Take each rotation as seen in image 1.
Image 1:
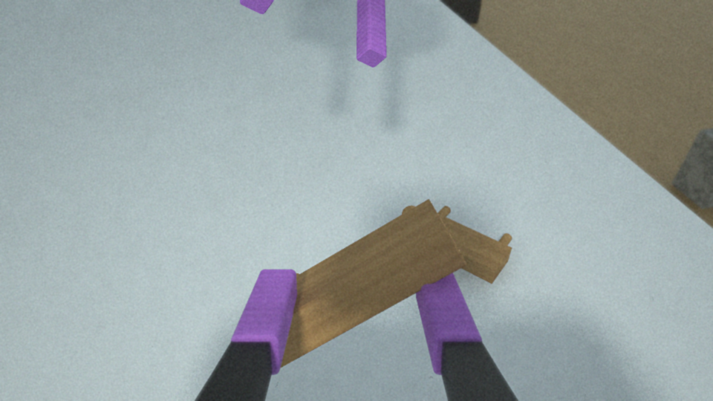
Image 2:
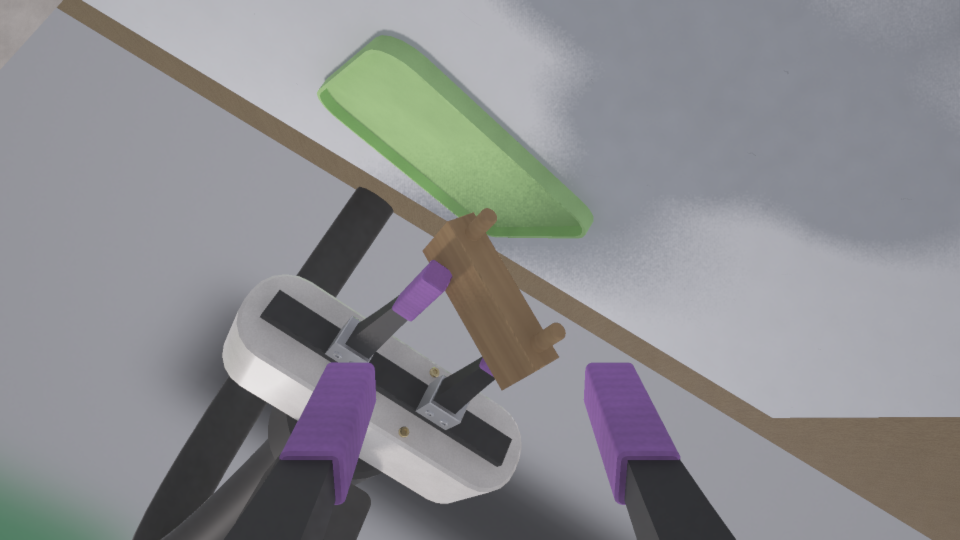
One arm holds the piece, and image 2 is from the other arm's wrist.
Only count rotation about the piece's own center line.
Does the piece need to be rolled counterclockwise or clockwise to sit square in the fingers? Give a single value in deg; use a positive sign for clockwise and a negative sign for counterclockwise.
32
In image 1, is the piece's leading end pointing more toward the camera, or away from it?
away
